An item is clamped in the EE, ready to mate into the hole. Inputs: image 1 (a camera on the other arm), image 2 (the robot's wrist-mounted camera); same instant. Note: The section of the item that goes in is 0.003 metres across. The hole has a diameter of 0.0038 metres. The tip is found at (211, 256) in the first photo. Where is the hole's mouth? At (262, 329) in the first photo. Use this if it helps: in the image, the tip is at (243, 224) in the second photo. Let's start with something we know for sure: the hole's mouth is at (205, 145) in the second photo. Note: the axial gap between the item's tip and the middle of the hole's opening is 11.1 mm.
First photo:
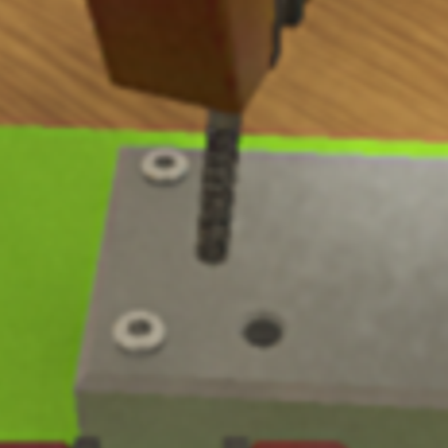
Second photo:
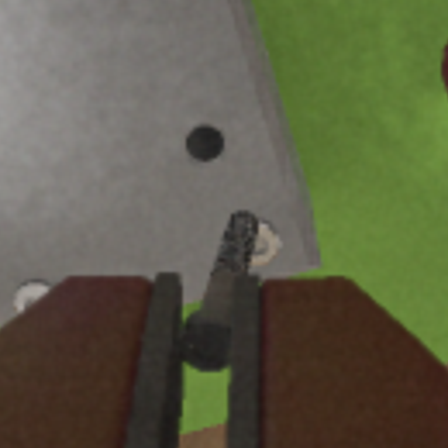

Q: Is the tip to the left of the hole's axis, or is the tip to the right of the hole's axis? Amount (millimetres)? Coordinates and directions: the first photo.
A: left, 4.6 mm
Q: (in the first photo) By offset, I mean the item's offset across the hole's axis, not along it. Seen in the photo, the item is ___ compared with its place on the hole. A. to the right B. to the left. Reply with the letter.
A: B
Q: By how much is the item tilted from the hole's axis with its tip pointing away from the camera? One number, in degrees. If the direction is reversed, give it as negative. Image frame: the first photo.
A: -6
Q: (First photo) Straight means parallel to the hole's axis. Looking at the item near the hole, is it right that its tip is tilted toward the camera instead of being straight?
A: Yes
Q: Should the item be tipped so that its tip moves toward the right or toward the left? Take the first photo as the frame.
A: Its tip should move toward the right.
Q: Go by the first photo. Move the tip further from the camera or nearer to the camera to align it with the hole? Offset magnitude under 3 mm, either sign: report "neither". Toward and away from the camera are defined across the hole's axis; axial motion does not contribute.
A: neither
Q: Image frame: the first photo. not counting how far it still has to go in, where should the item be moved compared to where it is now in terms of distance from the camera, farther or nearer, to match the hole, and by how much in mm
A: farther, 2.2 mm
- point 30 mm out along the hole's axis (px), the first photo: (270, 56)
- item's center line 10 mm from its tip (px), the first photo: (221, 156)
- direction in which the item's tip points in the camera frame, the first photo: [-0.08, 0.76, 0.64]
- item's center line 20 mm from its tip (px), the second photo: (215, 319)
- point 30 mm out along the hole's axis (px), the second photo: (202, 281)
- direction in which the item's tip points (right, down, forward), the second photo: [0.09, -0.33, 0.94]
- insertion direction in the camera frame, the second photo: [-0.03, -0.37, 0.93]
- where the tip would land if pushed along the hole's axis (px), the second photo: (241, 179)
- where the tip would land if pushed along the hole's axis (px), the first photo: (212, 345)
